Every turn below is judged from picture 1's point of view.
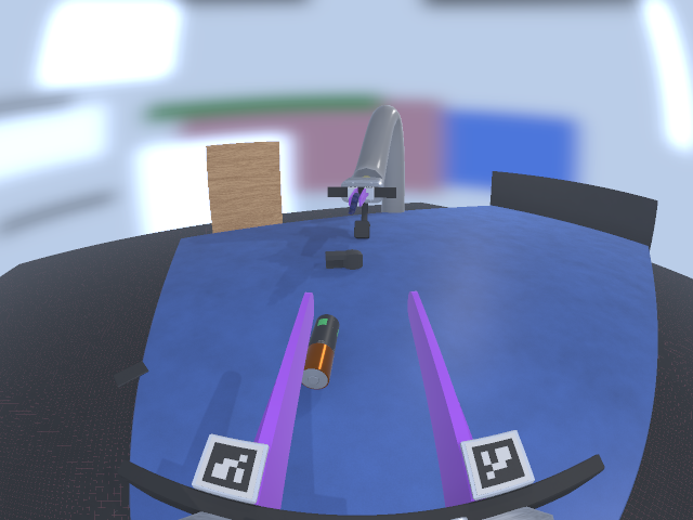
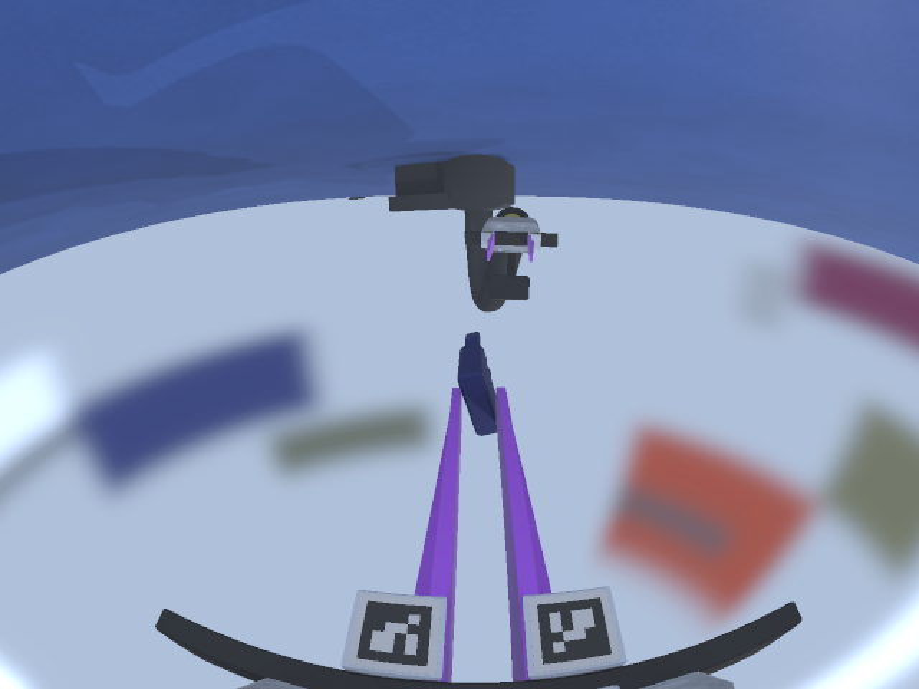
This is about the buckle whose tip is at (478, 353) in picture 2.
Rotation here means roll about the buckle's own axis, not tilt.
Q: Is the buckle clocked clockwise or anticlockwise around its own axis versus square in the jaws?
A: clockwise
